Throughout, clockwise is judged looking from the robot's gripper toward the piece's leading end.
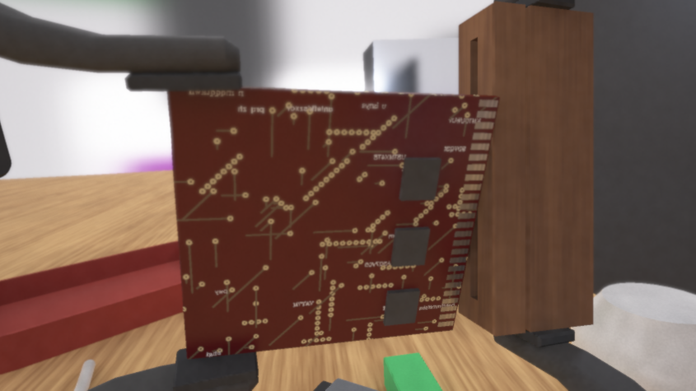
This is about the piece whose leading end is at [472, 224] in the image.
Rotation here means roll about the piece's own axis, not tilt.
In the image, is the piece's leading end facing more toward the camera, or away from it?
away
